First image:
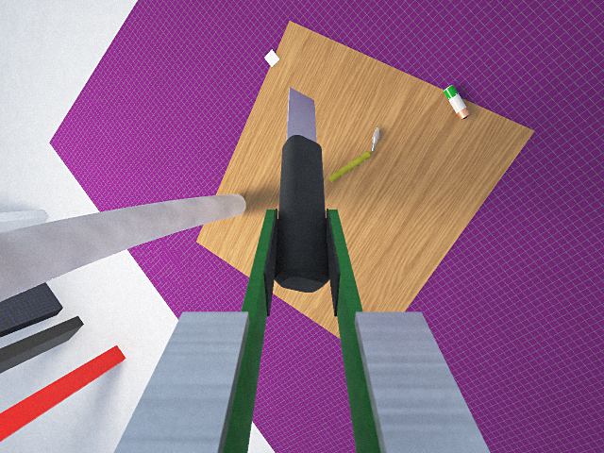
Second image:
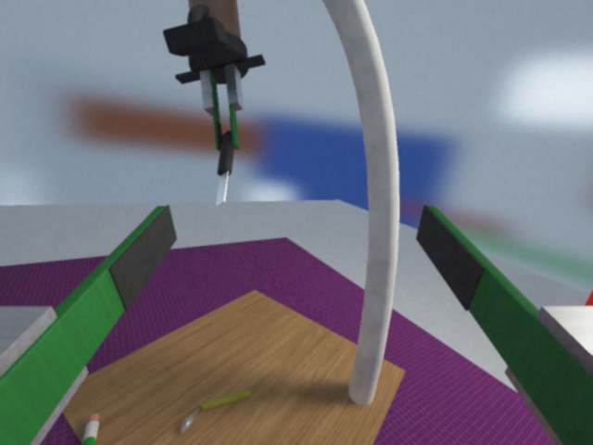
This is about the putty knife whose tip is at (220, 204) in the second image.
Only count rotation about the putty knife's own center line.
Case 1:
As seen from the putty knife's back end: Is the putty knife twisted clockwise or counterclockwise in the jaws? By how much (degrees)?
Clockwise, 30°
